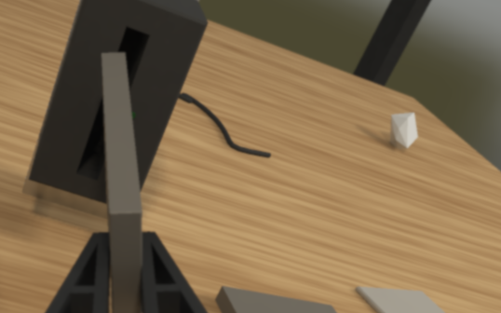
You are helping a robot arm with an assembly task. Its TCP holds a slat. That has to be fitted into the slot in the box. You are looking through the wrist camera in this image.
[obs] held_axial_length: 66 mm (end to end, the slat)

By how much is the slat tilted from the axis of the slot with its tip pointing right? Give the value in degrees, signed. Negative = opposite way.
-2.7

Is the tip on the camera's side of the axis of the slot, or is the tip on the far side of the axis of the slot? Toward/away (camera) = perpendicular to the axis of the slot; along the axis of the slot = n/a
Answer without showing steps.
far side

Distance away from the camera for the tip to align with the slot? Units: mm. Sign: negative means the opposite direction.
-2.4

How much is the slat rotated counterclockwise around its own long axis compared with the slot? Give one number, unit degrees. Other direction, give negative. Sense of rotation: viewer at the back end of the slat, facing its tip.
20.2

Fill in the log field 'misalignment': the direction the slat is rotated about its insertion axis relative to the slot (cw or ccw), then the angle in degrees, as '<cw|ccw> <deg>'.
ccw 20.2

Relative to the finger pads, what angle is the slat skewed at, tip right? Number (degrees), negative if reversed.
-2.0

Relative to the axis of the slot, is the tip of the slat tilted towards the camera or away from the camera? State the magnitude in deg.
9.5° towards
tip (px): (115,130)
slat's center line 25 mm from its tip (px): (118,183)
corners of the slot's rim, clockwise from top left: (126,26), (150,35), (97,180), (76,173)
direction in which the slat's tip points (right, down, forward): [-0.07, -0.66, 0.75]
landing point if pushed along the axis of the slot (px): (115,116)
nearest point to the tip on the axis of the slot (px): (110,121)
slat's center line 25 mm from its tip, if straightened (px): (114,168)
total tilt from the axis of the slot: 9.8°
